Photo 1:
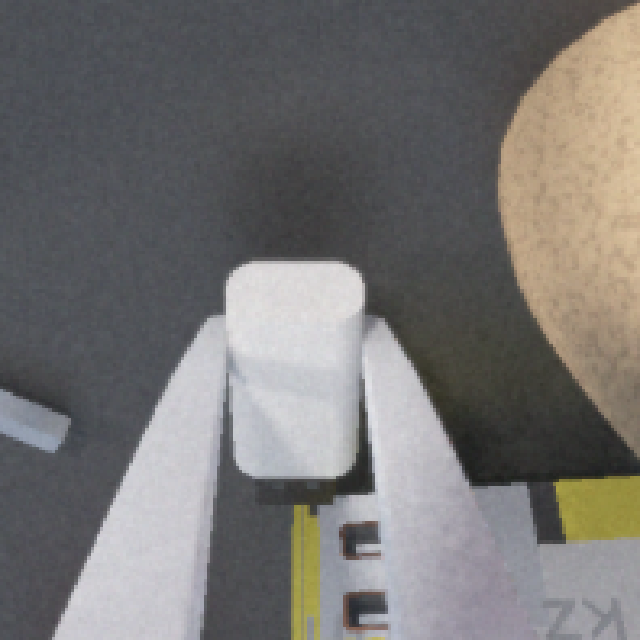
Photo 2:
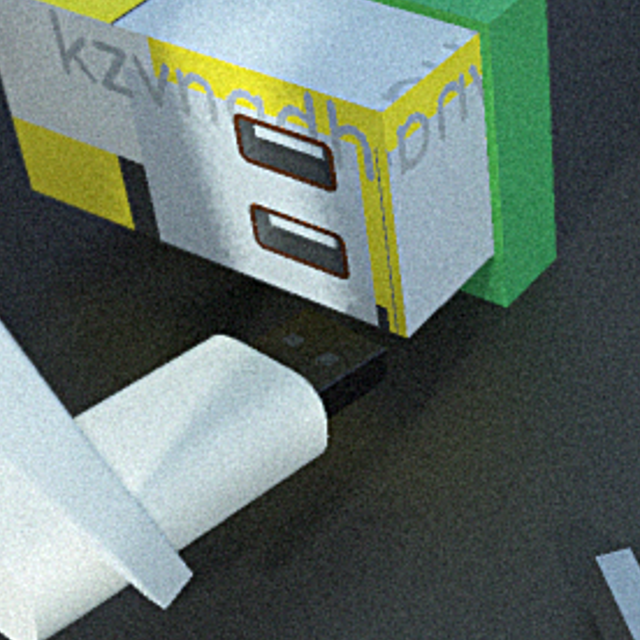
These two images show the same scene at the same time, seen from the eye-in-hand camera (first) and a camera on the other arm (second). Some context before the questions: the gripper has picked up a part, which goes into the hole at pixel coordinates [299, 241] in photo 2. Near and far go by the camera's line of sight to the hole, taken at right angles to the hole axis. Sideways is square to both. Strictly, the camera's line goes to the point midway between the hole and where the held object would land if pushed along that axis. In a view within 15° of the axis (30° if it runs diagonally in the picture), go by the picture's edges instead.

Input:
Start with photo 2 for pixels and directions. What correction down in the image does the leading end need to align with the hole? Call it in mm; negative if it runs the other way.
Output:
-12.2
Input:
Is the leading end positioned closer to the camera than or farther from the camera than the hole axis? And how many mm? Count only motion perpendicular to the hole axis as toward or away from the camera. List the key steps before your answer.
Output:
Photo 2: leading end at (347, 343), hole at (299, 241)
Photo 1: leading end at (295, 492), hole at (385, 538)
Let g be the gap along the axis, d the offset away from photo 2's camera, and s the offset downward in photo 2
s ≈ 12.2 mm
In photo 2 it looks 3.3 mm out along the axis: 0.81 g + 0.58 d - 0.02 s = 3.3
In photo 1 it looks -13.1 mm across the axis (right is positive): 0.69 d - 0.72 s = -13.1
Solving: g = 8.9 mm, d = -6.3 mm
Final answer: 6.3 mm closer
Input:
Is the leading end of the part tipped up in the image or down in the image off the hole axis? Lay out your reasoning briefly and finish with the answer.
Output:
Leading end at (347, 343)
30 mm back along its center line: (138, 475)
If it were straight, that would be at (167, 514)
The difference has a component of 48.3 px up in the image
At about 10.07 px/mm, that's 48.3 / 10.07 = 4.8 mm
Its tail end leans asin(4.8 / 30) = 9° that way, so its leading end points down in the image
Final answer: down
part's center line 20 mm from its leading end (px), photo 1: (295, 419)
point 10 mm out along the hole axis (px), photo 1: (380, 499)
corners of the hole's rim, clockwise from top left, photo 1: (344, 527), (423, 522), (426, 550), (345, 555)
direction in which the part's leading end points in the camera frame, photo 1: [0.00, 0.74, 0.67]
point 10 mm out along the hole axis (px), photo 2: (244, 288)
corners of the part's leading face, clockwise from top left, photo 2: (308, 306), (387, 347), (388, 380), (310, 339)
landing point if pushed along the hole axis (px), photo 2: (394, 299)
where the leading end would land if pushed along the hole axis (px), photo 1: (301, 526)
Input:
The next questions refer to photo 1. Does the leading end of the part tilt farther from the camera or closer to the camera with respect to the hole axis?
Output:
farther
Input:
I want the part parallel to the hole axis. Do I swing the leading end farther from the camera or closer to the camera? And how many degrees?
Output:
7° closer
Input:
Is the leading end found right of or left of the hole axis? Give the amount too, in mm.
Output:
12.9 mm left
